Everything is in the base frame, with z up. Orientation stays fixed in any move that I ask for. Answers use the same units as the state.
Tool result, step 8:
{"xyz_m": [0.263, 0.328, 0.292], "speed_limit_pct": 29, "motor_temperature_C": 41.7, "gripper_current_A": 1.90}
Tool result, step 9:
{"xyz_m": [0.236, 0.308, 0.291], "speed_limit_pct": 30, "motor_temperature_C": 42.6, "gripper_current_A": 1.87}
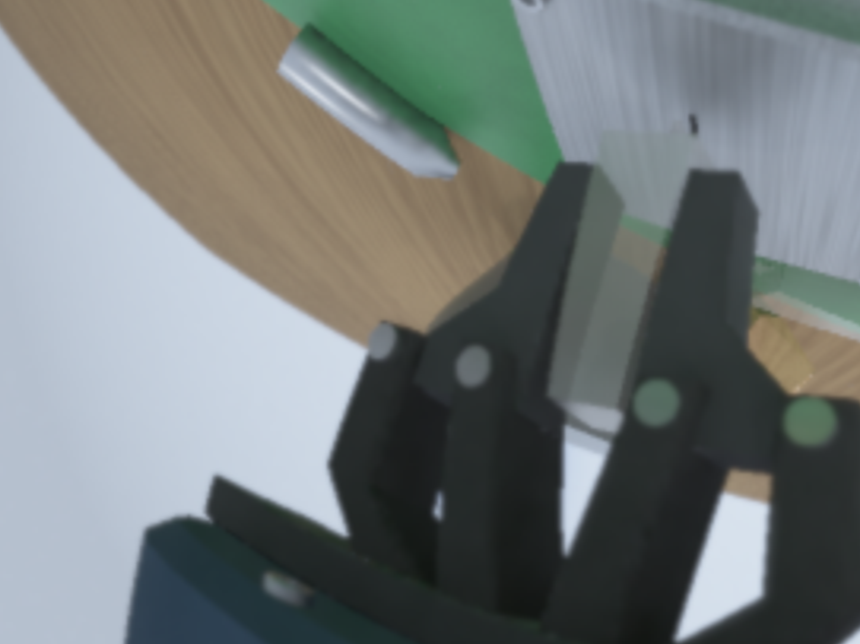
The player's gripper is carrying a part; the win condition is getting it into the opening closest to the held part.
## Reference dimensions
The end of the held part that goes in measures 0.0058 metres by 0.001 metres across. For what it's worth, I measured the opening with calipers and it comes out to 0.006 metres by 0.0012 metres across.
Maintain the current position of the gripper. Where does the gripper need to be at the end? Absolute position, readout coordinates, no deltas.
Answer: [0.236, 0.308, 0.291]
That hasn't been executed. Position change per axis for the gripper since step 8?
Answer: [-0.027, -0.020, -0.001]
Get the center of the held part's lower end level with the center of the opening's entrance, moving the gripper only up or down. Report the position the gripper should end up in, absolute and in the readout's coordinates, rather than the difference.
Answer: [0.236, 0.308, 0.289]
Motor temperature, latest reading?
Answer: 42.6 C
